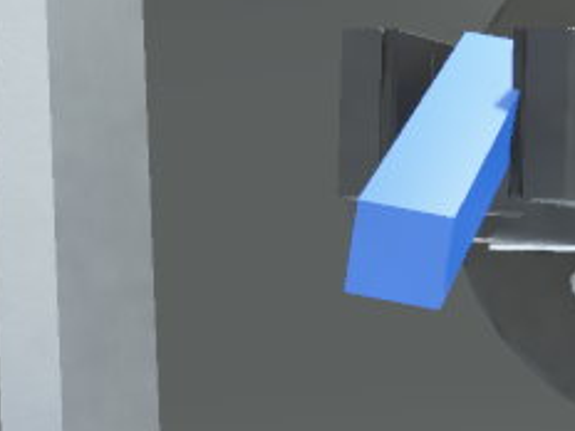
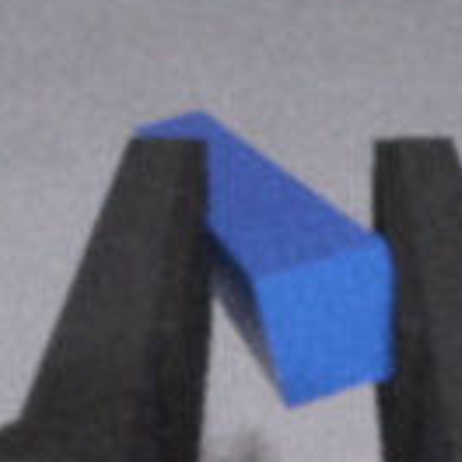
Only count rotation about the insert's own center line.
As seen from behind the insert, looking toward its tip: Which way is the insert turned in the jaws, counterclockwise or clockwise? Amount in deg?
14 degrees counterclockwise
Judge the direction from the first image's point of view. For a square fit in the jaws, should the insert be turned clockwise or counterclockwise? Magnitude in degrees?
14 degrees counterclockwise
